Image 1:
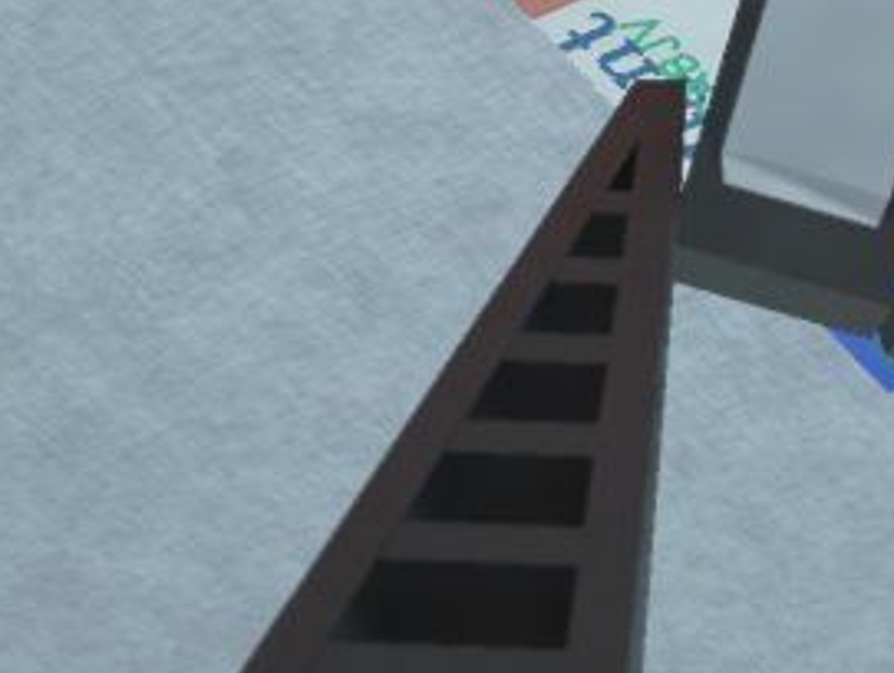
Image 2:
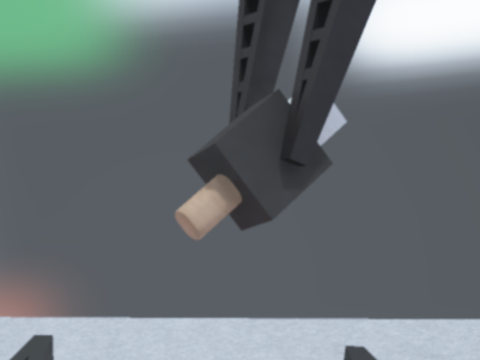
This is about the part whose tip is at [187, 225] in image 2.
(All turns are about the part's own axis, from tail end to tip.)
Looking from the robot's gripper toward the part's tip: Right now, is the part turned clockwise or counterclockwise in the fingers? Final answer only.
Clockwise

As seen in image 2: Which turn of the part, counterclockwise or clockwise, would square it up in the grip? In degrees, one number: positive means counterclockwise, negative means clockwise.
-14

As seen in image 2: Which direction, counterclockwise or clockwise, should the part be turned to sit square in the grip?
Clockwise

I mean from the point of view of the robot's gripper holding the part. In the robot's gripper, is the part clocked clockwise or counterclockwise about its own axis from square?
Clockwise
